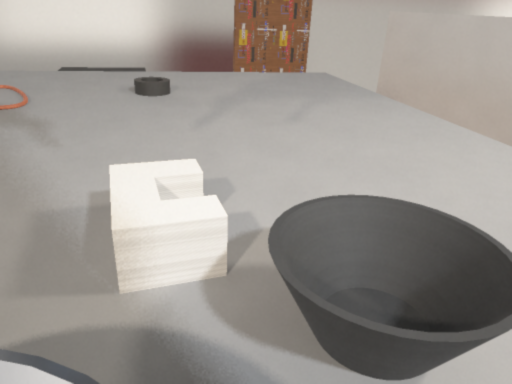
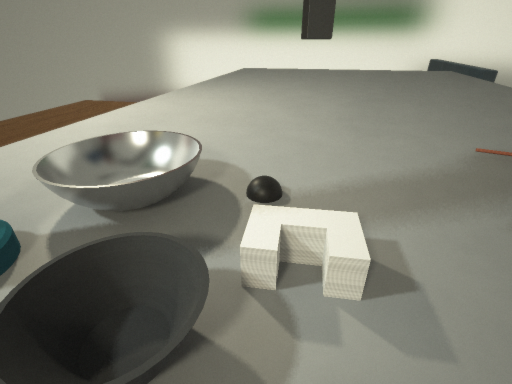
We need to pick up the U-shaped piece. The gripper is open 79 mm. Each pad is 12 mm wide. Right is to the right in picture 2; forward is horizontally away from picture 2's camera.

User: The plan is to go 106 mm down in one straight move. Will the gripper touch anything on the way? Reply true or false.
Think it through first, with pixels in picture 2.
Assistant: Path of the gripper's tip: (312, 39) to (300, 190)
Height above the table: 149 mm to 42 mm
Nothing is in the way.
Answer: false
